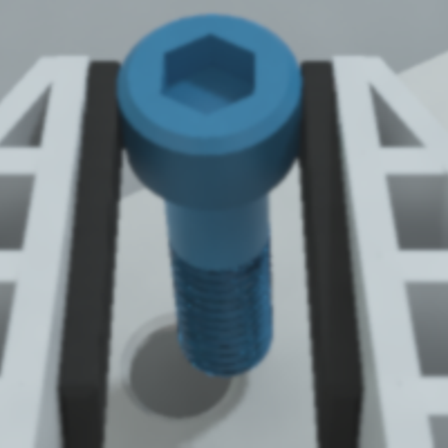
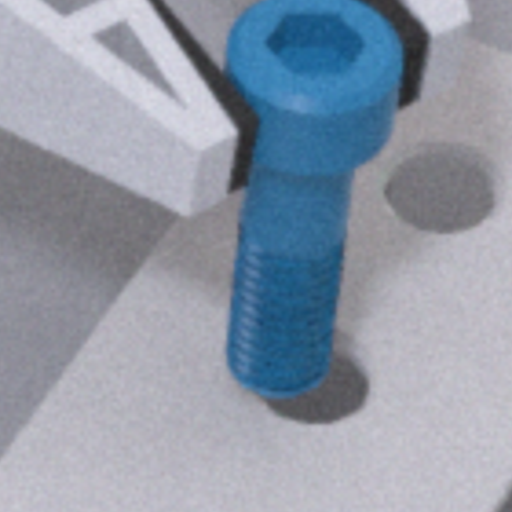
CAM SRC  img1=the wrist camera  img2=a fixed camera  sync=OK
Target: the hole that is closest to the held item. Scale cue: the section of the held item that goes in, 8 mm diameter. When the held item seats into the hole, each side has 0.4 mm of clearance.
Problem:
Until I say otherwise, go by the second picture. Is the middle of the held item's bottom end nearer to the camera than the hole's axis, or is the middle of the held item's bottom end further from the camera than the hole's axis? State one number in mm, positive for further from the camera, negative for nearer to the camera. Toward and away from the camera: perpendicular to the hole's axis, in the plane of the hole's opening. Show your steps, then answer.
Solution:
The second picture: leading end at (276, 361), hole at (312, 374)
The first picture: leading end at (225, 335), hole at (180, 365)
Let g be the gap along the axis, d the offset away from the second picture's camera, and s the offset to the right in the second picture
s ≈ -2.8 mm
In the second picture it looks 0.7 mm out along the axis: 0.68 g + 0.73 d = 0.7
In the first picture it looks 1.9 mm out along the axis: 0.5 g - 0.6 d + 0.62 s = 1.9
Solving: g = 4.0 mm, d = -2.7 mm
Answer: -2.7
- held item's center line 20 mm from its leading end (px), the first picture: (216, 188)
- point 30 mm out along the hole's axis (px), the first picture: (159, 142)
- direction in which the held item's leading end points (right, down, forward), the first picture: [0.04, 0.73, 0.68]
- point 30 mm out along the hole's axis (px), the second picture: (345, 87)
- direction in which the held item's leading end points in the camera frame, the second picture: [-0.05, 0.63, 0.77]
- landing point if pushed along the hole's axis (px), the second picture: (273, 397)
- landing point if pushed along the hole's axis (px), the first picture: (227, 360)
